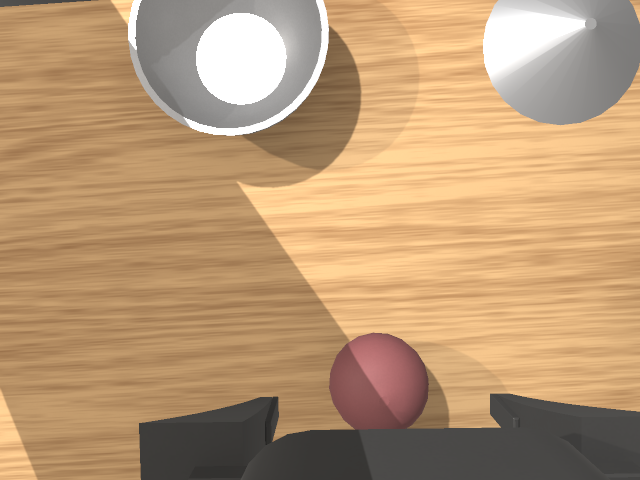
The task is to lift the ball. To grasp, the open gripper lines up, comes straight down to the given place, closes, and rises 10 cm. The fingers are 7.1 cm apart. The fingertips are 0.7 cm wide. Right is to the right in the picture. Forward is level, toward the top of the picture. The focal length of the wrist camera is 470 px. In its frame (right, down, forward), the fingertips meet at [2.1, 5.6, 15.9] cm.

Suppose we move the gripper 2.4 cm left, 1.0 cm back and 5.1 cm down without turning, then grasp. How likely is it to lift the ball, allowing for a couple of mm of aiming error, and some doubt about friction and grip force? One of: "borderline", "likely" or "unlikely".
unlikely
